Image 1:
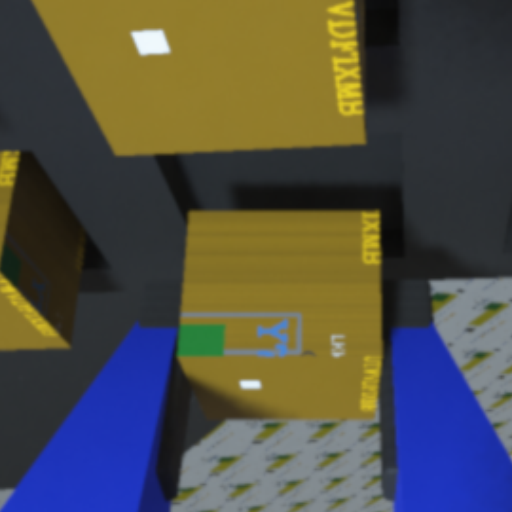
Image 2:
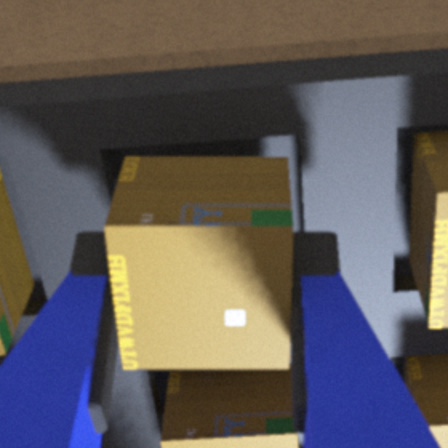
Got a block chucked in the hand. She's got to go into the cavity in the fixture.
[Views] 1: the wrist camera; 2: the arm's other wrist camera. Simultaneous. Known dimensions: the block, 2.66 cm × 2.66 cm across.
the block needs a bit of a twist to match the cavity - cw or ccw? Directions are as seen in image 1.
ccw

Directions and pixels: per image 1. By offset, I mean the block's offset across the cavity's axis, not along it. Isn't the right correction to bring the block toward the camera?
Yes
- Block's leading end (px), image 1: [289, 257]
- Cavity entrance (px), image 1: [290, 207]
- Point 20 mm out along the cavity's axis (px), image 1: [287, 326]
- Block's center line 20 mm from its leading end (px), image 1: [286, 378]
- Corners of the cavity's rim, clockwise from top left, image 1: [148, 144], [401, 132], [404, 257], [205, 265]
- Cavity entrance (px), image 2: [210, 228]
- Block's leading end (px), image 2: [209, 226]
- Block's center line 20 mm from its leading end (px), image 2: [203, 294]
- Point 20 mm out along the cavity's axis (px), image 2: [204, 292]
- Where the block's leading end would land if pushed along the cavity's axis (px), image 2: [211, 208]
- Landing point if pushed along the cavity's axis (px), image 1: [290, 221]

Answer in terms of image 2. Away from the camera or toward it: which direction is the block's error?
Toward the camera.

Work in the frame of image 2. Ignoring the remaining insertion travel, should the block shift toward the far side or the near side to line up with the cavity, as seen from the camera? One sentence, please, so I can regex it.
It should shift toward the far side.
